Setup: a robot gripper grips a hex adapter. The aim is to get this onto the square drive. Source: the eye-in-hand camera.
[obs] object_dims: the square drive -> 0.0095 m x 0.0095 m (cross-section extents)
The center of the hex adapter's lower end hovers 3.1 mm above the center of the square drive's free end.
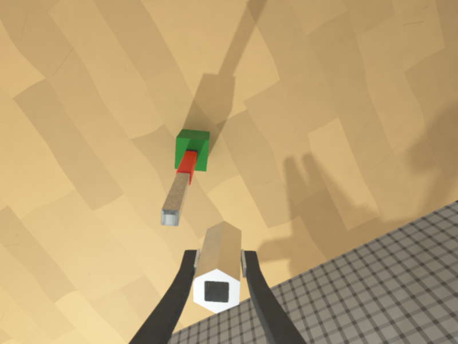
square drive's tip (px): (169,219)
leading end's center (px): (224,238)
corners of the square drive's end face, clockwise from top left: (162,212), (177,213), (176,226), (161,225)
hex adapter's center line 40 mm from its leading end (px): (216,288)
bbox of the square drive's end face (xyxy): [161, 212, 177, 226]
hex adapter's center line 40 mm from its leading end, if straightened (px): (226,290)
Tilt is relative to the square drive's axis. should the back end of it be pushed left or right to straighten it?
right
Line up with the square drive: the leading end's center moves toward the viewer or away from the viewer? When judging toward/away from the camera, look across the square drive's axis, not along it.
toward
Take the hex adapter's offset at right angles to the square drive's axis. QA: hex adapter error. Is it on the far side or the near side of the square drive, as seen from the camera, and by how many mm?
Far side, 5.5 mm
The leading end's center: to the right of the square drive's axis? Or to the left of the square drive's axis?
right
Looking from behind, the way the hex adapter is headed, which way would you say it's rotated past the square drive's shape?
Counterclockwise.
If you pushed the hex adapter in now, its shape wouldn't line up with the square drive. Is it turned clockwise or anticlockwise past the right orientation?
It's turned anticlockwise past it.
